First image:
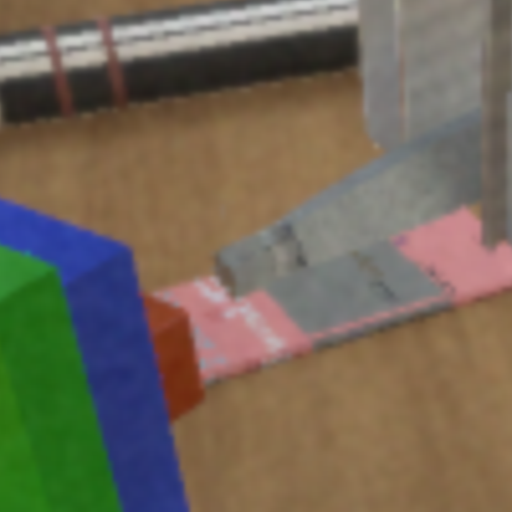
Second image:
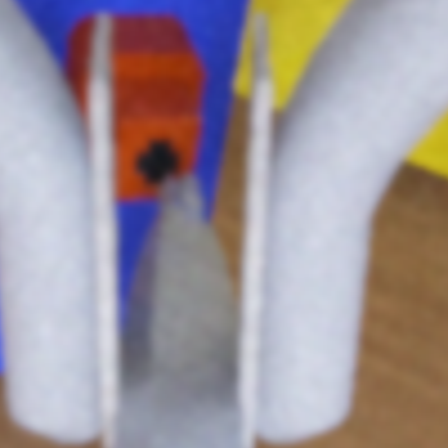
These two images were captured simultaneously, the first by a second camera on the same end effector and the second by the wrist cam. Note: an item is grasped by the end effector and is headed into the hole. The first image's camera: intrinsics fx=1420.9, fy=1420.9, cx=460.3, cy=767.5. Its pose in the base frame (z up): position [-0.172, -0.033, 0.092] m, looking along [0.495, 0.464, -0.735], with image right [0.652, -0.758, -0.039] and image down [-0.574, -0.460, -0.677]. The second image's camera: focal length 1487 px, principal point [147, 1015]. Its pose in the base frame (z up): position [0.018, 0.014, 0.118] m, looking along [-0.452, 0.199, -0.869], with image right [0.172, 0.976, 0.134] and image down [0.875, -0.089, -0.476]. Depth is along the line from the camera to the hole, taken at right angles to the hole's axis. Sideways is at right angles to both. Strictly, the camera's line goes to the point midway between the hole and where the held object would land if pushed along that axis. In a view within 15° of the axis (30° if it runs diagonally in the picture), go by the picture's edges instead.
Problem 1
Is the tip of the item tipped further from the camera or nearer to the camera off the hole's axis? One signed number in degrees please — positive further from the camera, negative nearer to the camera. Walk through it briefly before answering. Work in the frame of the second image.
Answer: Tip at [181, 192]
30 mm back along its center line: [179, 394]
If it were straight, that would be at [275, 423]
The difference has a component of 56.9 px nearer to the camera
At about 9.49 px/mm, that's 56.9 / 9.49 = 6.0 mm
Its tail end leans asin(6.0 / 30) = 12° that way, so its tip points further from the camera
Answer: +12

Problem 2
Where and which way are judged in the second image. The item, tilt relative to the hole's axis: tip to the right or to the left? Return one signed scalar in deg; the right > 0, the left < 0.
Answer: +12

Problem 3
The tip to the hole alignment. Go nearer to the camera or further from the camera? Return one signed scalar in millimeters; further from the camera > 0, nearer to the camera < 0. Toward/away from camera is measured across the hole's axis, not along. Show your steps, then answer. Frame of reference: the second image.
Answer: The second image: tip at [181, 192], hole at [157, 162]
The first image: tip at [224, 276], hole at [163, 340]
Let g be the gap along the axis, d the offset away from the second image's camera, and s the offset to the right in the second image
s ≈ 0.9 mm
In the second image it looks 3.0 mm out along the axis: 0.59 g + 0.81 d = 3.0
In the first image it looks 6.7 mm out along the axis: 0.83 g - 0.5 d - 0.23 s = 6.7
Solving: g = 7.3 mm, d = -1.6 mm
Answer: +1.6
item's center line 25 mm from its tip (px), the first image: [476, 155]
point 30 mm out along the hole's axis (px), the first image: [405, 186]
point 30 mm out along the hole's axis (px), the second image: [245, 381]
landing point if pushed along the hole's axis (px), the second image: [160, 143]
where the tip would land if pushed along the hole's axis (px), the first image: [158, 318]

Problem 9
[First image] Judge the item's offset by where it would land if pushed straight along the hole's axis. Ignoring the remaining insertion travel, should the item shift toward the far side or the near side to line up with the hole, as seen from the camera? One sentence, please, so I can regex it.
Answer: It should shift toward the far side.

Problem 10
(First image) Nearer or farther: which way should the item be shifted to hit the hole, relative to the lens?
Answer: Farther
